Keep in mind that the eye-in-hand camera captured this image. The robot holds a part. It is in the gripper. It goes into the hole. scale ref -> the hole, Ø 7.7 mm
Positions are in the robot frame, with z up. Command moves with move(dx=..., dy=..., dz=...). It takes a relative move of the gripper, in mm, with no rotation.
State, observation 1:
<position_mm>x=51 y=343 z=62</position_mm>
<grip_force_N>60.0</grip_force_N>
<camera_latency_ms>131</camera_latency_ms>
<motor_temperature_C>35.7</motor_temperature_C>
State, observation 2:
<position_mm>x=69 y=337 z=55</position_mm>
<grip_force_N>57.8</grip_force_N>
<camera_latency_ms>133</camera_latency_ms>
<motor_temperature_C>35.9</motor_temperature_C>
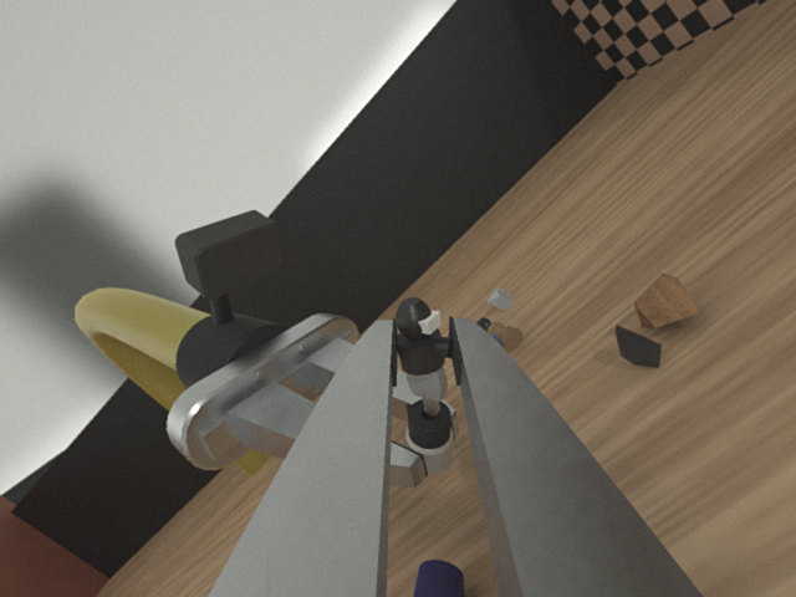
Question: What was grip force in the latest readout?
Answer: 57.8 N

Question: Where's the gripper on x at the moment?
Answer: 69

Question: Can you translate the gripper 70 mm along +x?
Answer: move(dx=70, dy=0, dz=0)
